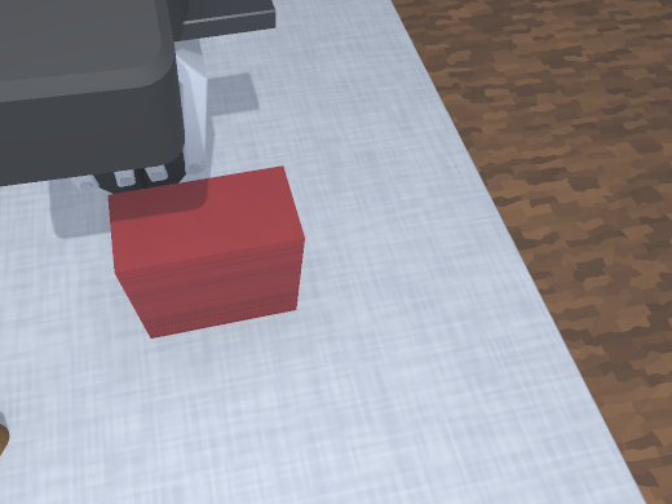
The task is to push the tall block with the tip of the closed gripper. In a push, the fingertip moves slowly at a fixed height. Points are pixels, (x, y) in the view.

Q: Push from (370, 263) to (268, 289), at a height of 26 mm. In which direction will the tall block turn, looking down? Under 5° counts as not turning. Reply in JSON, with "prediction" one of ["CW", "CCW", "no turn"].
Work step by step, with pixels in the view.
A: In the view, it goes mostly left.
The center of mass is at (212, 258). Projected to the push's height, it's at (213, 263).
The push's line passes below the center of mass.
Pushing left, below the center of mass, turns it clockwise.
Answer: {"prediction": "CW"}
